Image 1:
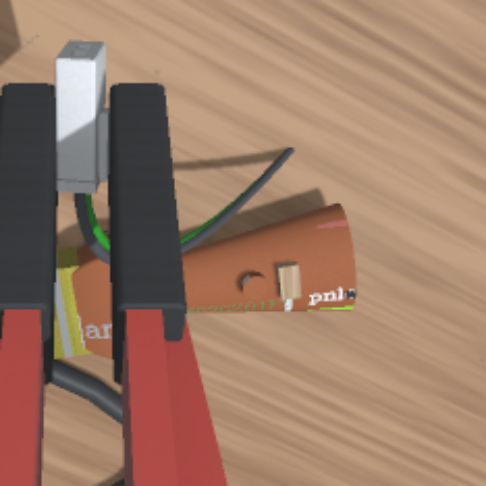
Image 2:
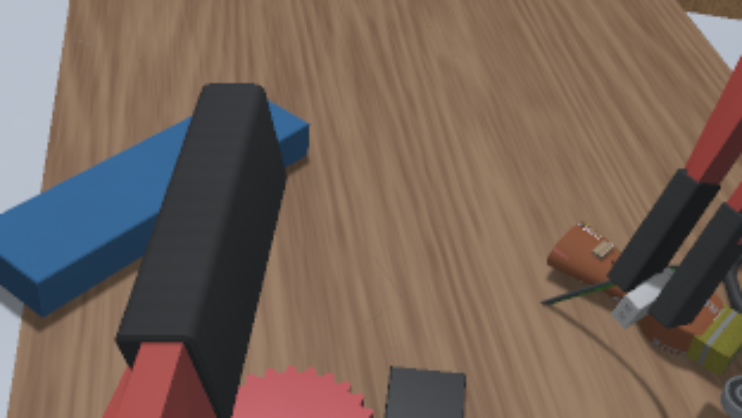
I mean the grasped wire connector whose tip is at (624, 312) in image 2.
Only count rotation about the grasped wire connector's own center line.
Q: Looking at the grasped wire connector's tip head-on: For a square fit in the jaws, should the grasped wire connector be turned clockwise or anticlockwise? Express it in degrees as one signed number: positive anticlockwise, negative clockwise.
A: 10.3
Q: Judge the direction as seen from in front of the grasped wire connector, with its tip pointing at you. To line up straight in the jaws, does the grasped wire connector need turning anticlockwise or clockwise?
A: Anticlockwise
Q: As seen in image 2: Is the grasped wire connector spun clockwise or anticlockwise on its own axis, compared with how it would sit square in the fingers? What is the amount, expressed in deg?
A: 10.3 degrees clockwise
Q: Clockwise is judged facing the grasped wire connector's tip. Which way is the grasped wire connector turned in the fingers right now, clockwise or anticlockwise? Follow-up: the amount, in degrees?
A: 10.3 degrees clockwise
